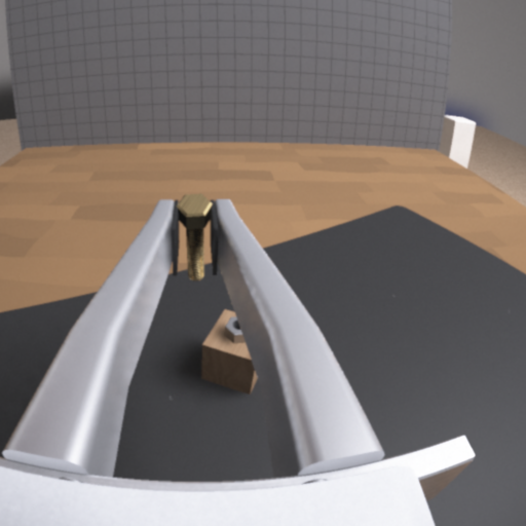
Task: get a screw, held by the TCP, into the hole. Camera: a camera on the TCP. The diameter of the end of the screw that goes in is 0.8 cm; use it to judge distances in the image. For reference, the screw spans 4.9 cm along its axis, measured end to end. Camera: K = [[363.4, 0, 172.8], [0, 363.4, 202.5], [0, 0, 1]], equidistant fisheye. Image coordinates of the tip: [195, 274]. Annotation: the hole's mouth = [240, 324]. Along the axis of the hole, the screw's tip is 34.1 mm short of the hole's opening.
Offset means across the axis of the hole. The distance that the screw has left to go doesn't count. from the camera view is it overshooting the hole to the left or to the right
to the left
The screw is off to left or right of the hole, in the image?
Left
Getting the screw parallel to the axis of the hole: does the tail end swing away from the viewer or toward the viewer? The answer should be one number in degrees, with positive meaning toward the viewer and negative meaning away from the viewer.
-19
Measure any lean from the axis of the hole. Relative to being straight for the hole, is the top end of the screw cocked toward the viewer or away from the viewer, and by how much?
Toward the viewer, 19°
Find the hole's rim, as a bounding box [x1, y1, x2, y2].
[232, 319, 247, 329]
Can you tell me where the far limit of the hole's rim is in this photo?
[240, 319]
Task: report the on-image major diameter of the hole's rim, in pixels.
15 px
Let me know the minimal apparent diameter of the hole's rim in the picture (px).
10 px
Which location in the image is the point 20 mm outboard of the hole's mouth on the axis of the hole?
[242, 296]
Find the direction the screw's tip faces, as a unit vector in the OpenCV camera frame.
[0.06, 0.72, 0.69]
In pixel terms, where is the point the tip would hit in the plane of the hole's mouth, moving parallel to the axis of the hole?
[195, 324]
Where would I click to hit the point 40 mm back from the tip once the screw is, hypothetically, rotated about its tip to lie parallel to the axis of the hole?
[195, 201]
